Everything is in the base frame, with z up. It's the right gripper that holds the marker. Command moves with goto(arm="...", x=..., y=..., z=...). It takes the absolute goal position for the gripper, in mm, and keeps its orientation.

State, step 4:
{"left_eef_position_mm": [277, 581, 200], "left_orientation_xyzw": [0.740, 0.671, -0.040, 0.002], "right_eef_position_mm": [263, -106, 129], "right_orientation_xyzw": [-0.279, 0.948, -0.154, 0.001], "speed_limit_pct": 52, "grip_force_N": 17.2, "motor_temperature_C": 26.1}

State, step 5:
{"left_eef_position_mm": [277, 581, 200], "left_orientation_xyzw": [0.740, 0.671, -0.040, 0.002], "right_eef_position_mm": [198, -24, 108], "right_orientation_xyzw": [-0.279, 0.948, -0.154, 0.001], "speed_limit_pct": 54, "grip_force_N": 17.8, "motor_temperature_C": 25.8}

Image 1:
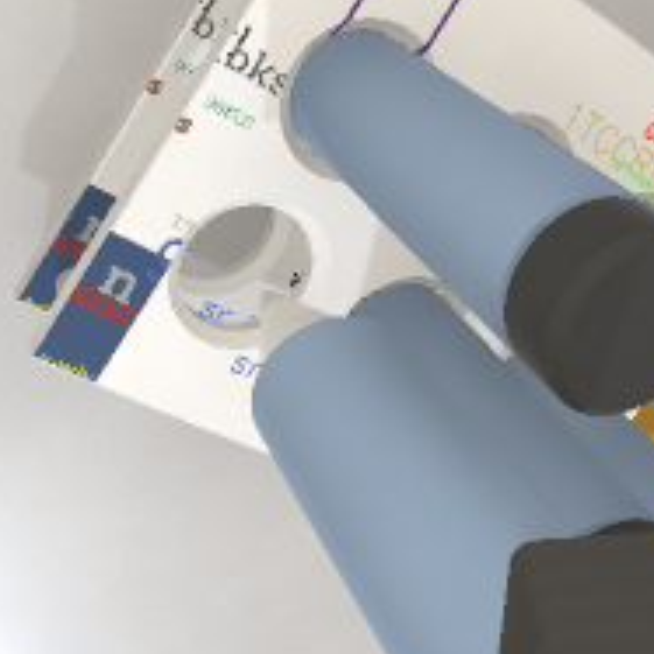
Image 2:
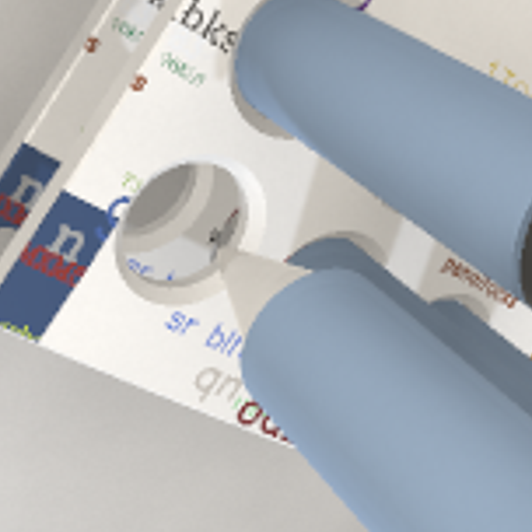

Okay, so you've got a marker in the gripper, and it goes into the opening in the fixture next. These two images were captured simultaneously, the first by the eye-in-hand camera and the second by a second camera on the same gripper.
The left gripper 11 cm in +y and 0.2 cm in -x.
goto(arm="left", x=275, y=691, z=200)
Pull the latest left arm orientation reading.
[0.740, 0.671, -0.040, 0.002]
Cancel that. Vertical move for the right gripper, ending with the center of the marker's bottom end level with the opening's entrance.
goto(arm="right", x=198, y=-24, z=98)
